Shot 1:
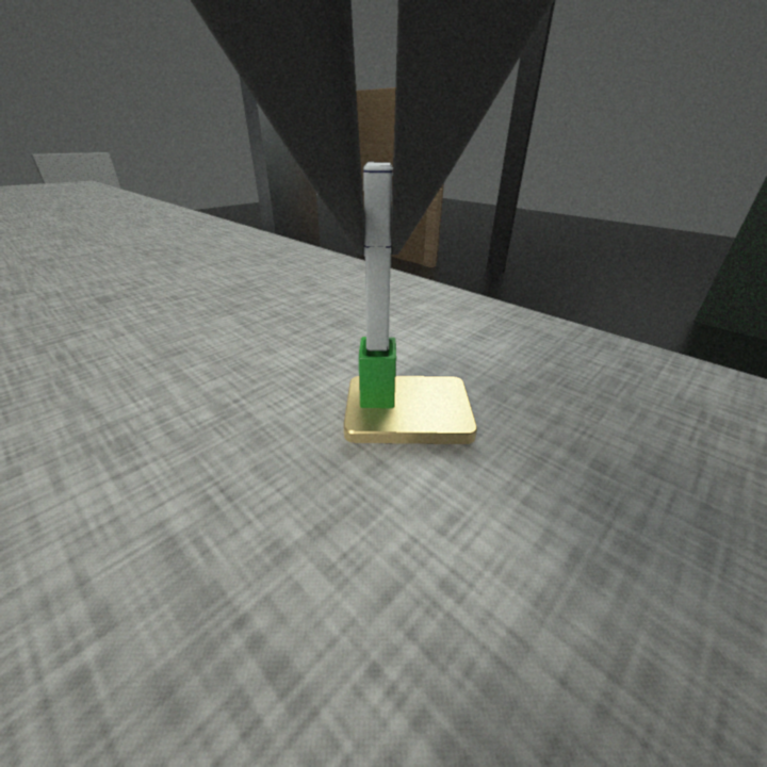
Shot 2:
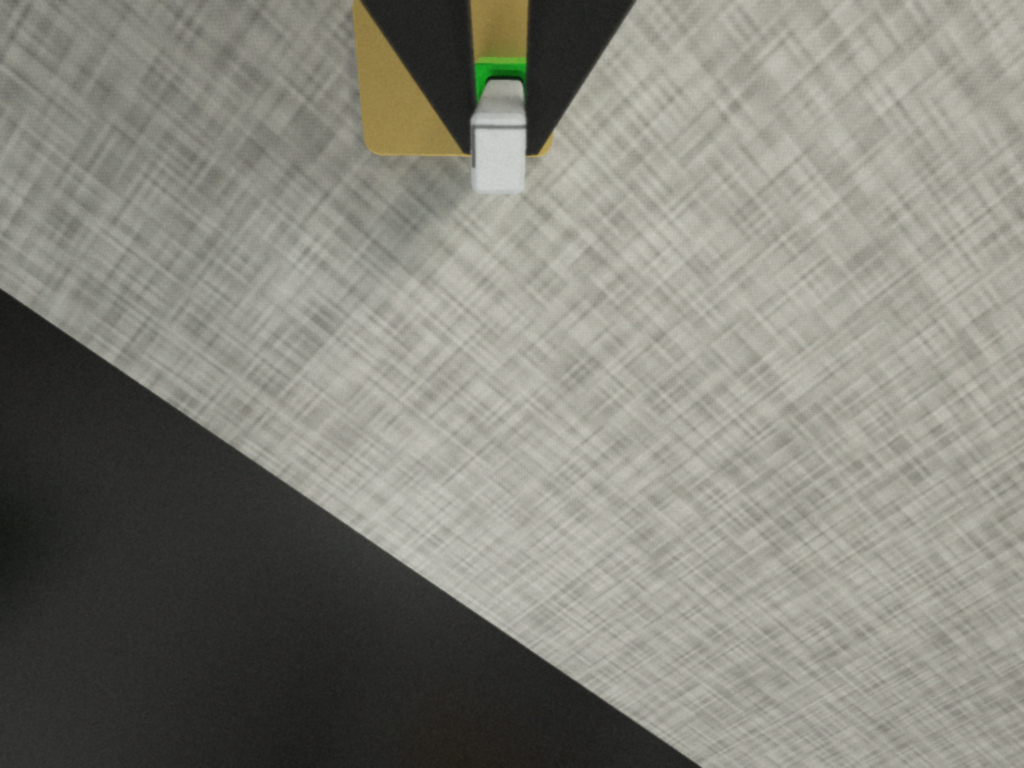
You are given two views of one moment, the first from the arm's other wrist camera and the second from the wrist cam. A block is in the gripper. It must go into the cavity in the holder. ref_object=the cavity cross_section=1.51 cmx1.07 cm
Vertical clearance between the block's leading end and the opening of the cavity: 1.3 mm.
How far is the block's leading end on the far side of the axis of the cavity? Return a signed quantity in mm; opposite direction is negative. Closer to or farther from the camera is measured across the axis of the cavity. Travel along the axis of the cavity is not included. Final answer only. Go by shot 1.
0
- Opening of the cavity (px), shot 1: (377, 346)
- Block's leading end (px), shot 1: (377, 344)
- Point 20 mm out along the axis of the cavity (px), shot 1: (377, 305)
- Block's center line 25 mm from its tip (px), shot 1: (378, 291)
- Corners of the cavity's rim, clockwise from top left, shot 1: (366, 339), (389, 339), (389, 355), (365, 354)
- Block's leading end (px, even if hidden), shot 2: (504, 108)
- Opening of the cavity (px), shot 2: (504, 106)
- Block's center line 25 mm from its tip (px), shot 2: (502, 120)
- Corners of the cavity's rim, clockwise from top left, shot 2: (484, 75), (524, 76), (523, 135), (485, 135)
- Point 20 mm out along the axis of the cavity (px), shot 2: (503, 116)
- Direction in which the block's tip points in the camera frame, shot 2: [0.01, -0.48, 0.88]
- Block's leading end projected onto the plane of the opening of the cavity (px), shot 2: (504, 107)
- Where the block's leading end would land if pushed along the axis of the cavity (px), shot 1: (377, 346)
